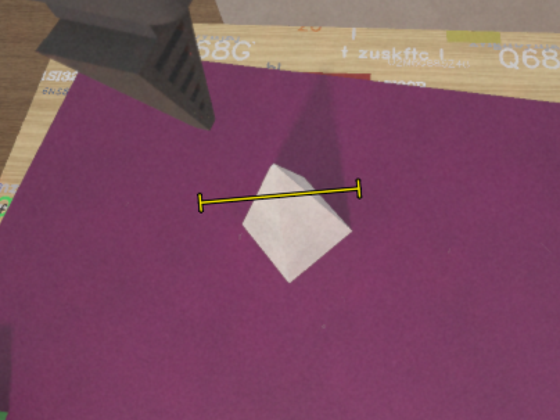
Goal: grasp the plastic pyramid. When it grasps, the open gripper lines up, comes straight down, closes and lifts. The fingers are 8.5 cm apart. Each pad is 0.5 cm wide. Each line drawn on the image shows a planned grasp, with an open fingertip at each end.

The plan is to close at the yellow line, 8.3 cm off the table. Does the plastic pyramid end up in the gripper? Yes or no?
No
